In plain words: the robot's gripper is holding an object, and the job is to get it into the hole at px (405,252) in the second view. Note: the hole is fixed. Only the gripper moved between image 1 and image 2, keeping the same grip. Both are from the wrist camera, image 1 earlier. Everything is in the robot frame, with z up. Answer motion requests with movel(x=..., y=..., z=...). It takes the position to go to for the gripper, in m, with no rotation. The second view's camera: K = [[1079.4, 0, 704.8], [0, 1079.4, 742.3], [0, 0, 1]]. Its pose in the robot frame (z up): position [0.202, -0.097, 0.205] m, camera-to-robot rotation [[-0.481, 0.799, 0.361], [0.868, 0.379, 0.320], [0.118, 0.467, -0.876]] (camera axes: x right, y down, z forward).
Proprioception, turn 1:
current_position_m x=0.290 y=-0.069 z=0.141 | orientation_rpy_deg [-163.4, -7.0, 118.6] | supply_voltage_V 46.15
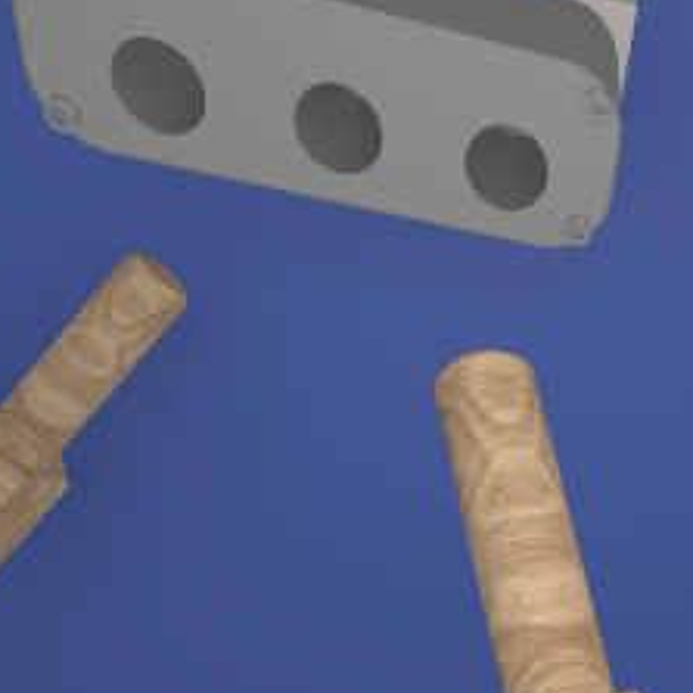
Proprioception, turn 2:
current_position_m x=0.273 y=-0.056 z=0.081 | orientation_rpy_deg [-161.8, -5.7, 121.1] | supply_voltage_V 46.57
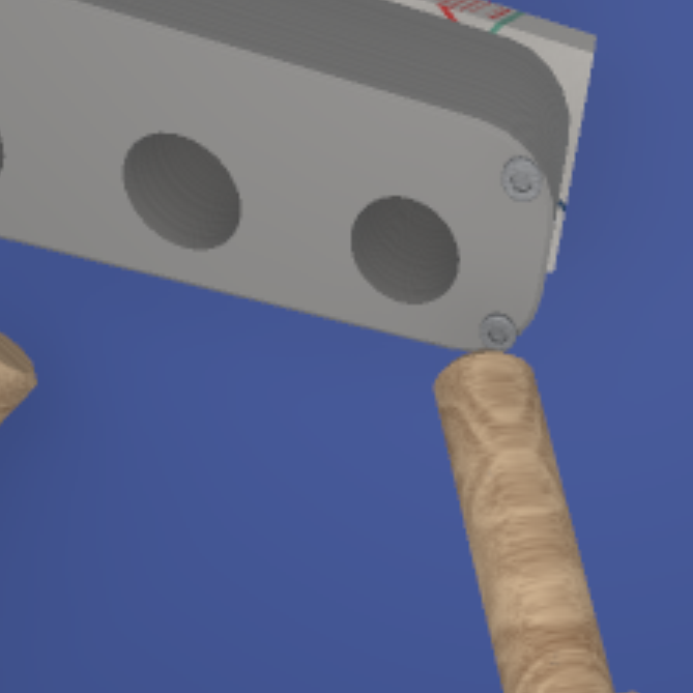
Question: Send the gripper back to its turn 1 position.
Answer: movel(x=0.290, y=-0.069, z=0.141)
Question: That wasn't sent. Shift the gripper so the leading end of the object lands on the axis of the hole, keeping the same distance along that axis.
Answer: movel(x=0.267, y=-0.072, z=0.084)
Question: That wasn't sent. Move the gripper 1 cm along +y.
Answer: movel(x=0.273, y=-0.046, z=0.081)
